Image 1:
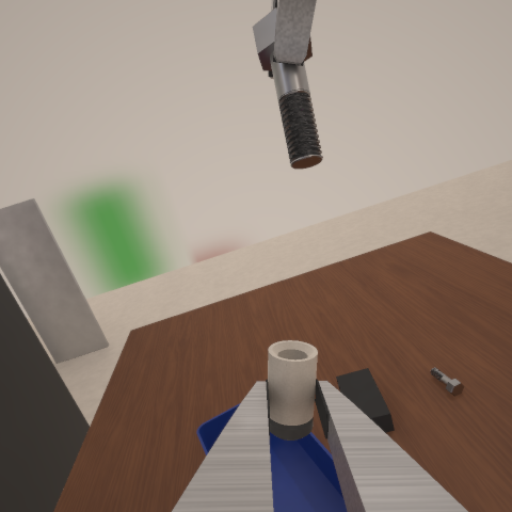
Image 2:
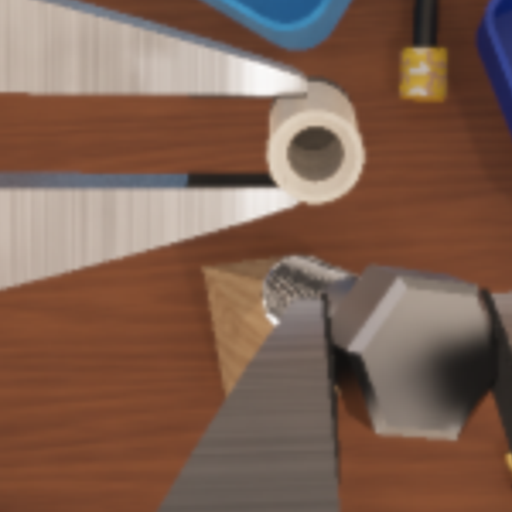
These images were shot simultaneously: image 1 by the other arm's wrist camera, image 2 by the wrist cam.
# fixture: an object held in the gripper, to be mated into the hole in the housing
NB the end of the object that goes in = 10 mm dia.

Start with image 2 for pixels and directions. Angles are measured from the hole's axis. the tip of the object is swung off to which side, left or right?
left
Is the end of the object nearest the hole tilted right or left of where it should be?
left
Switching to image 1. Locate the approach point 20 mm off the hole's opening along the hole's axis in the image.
[295, 295]
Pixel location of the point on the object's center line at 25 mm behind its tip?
[290, 81]
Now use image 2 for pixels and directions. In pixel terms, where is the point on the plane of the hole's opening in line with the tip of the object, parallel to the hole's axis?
[291, 161]
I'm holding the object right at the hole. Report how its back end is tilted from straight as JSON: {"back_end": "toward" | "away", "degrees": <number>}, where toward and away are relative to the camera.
{"back_end": "toward", "degrees": 10}
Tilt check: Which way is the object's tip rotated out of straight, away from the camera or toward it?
The tip is rotated 10° away from the camera.
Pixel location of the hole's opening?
[315, 156]
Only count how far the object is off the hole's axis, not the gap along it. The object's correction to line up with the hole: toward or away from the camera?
Toward
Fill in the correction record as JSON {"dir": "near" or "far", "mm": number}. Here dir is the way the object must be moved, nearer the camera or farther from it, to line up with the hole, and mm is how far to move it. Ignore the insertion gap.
{"dir": "near", "mm": 0.6}
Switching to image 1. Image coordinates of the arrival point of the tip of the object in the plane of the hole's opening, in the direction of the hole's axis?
[297, 355]
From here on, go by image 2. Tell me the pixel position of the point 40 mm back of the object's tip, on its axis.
[423, 356]
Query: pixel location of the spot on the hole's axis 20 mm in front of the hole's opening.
[319, 190]
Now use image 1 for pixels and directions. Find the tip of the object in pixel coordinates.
[306, 163]
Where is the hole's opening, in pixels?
[292, 350]
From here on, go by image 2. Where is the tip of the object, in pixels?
[295, 291]
